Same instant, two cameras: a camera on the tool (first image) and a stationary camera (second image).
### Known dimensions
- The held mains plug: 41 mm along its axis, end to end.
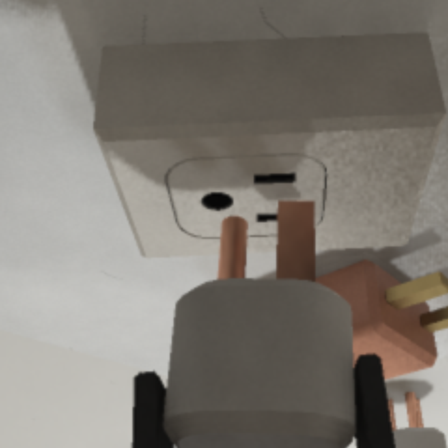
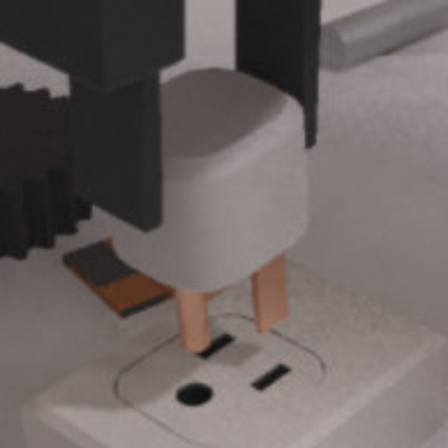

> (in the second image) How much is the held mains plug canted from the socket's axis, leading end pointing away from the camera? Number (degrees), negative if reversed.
2.9
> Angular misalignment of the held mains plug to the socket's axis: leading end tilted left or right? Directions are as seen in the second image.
Right
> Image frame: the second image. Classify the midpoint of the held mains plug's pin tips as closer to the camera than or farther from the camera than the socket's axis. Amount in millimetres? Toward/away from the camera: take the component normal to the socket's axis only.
Farther, 4.4 mm
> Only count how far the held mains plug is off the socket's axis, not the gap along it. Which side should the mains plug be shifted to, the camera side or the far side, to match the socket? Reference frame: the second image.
The camera side, 4.4 mm.
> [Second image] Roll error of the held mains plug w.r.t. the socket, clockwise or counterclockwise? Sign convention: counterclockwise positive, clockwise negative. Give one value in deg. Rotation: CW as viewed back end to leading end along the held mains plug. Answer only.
0.0
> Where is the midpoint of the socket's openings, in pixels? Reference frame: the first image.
(248, 200)
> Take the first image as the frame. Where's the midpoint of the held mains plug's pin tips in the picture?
(267, 221)
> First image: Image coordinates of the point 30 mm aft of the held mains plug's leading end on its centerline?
(261, 381)
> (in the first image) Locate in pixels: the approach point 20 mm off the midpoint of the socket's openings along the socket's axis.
(251, 294)
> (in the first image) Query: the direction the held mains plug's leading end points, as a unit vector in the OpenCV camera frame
[0.02, -0.87, 0.49]
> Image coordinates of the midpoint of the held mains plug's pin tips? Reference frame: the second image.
(221, 325)
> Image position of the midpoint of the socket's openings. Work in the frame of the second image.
(220, 376)
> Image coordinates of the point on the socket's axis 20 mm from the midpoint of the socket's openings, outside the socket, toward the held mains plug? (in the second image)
(216, 274)
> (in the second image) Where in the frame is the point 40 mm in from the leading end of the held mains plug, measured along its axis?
(201, 116)
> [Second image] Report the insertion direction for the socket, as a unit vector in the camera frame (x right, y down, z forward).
[-0.05, 0.87, 0.48]
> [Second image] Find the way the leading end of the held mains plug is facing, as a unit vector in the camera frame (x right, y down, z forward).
[-0.01, 0.85, 0.53]
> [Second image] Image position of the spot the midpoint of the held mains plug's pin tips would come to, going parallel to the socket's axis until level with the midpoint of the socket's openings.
(223, 359)
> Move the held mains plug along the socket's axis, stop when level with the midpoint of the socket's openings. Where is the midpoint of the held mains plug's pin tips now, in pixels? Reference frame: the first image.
(266, 190)
